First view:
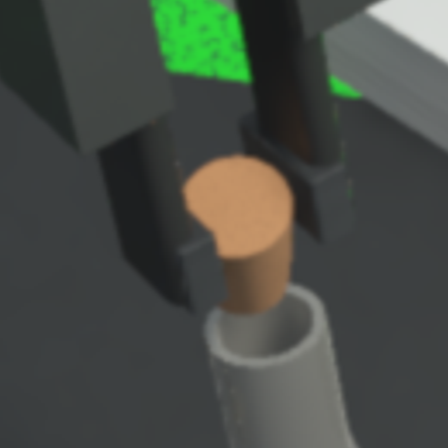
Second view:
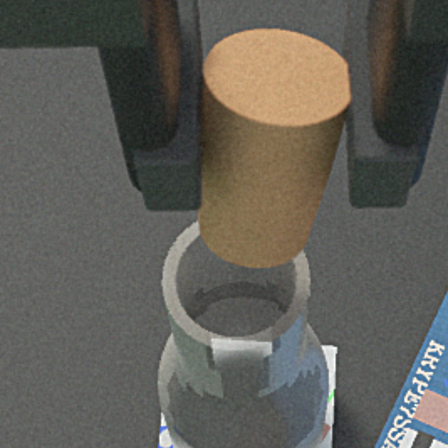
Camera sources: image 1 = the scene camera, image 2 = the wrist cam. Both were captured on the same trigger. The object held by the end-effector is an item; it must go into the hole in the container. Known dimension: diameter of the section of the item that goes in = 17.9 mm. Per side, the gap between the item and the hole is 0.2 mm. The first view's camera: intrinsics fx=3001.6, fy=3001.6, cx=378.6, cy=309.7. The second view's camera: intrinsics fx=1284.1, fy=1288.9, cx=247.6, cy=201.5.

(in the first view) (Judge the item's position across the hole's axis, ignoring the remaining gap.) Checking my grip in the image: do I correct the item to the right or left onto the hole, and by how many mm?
Right, 1.6 mm

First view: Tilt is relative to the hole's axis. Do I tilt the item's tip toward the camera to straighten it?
Yes.

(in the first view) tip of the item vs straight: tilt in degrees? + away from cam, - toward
+23°

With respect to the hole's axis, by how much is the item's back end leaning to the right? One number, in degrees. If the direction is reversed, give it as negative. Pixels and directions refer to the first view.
+2

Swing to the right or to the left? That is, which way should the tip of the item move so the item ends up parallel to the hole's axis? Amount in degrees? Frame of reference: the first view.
2° right

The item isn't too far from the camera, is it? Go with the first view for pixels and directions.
No, it isn't.

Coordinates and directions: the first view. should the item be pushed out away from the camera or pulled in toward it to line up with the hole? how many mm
pushed out away from the camera, 3.1 mm
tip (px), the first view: (245, 276)
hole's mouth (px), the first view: (264, 324)
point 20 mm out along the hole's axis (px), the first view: (247, 242)
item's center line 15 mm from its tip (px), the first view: (240, 238)
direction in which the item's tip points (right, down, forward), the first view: [0.02, 0.42, 0.90]
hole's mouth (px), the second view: (236, 278)
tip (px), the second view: (253, 227)
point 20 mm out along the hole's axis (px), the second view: (232, 227)
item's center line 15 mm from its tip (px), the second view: (266, 147)
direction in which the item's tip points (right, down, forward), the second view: [-0.12, 0.71, 0.69]
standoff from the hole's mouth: 14.9 mm
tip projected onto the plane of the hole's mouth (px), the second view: (254, 265)
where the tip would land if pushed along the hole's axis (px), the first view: (258, 337)
